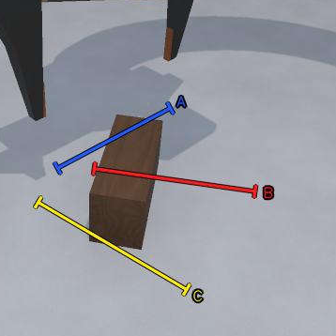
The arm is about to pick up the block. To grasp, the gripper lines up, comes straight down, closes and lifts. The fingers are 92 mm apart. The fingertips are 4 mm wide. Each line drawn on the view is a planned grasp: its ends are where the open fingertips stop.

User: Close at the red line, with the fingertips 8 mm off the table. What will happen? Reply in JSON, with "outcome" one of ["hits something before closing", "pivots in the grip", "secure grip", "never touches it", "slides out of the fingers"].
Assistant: {"outcome": "secure grip"}
